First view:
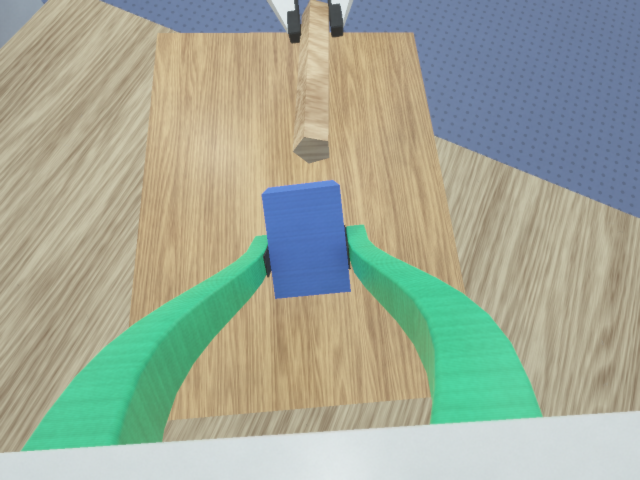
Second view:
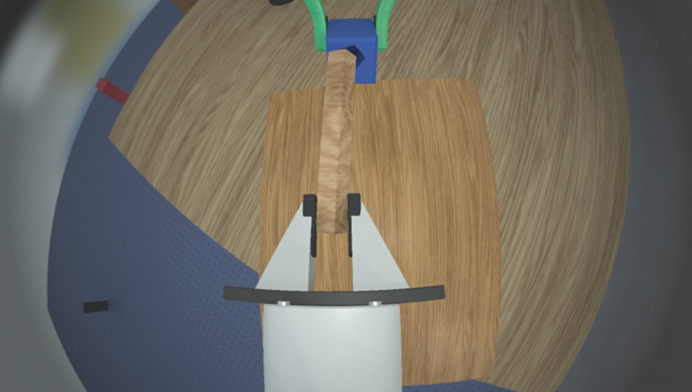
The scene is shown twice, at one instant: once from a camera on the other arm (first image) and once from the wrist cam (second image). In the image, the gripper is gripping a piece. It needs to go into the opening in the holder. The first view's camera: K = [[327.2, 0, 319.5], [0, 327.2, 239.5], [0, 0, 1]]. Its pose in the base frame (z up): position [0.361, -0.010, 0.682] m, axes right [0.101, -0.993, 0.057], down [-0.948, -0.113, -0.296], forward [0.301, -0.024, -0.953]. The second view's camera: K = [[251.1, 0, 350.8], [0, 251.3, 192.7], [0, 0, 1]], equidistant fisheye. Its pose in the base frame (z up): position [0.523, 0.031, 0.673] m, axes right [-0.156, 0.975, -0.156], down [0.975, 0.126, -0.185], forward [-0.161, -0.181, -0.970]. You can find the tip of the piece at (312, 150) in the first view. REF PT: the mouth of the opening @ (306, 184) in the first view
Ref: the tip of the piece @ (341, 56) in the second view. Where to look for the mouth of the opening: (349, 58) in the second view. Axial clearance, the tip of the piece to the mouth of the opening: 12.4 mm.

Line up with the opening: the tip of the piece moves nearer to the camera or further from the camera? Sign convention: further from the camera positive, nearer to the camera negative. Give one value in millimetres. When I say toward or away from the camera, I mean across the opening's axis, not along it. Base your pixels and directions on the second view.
7.4
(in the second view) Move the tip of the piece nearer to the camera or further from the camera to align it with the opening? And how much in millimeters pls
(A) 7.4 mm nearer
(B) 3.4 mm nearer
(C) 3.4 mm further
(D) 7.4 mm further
D
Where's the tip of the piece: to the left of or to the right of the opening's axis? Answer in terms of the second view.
Left
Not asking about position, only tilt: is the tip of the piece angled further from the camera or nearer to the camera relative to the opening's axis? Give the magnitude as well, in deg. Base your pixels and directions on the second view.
Nearer, 34°
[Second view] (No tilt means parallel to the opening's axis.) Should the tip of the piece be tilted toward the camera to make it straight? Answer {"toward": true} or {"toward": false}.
{"toward": false}
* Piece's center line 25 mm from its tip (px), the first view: (314, 105)
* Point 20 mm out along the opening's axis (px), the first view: (300, 136)
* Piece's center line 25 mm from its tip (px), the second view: (338, 97)
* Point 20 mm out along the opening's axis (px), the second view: (350, 74)
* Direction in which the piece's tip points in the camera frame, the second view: [0.05, -1.00, 0.01]
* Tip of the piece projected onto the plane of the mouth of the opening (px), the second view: (341, 47)
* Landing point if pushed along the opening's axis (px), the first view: (316, 182)
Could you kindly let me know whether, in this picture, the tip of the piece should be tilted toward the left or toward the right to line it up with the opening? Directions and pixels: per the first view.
The tip should be tilted toward the right.
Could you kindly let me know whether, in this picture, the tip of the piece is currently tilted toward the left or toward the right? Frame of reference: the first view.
The tip is tilted toward the left.
